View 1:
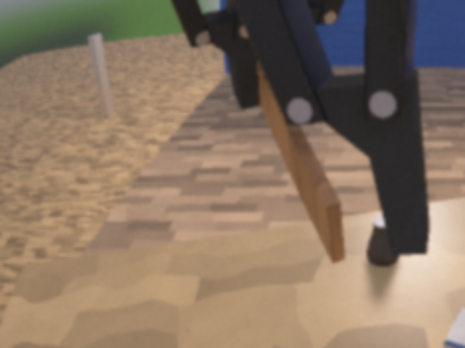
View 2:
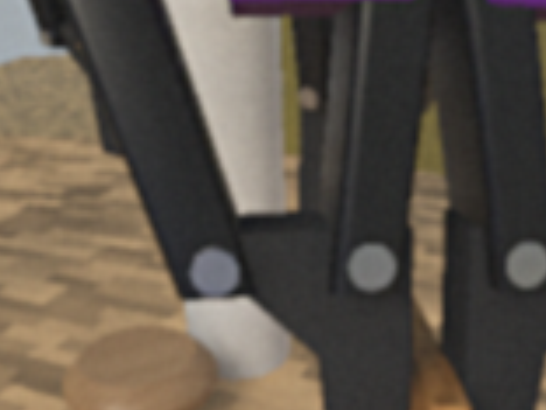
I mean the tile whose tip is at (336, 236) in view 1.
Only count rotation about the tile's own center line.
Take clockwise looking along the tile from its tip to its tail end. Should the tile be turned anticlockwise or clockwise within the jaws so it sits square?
Clockwise

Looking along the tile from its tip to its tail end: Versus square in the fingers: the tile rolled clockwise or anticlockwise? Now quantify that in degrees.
Anticlockwise, 5.2°

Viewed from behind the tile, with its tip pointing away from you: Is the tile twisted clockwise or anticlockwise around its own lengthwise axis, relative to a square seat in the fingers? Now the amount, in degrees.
Clockwise, 5.2°
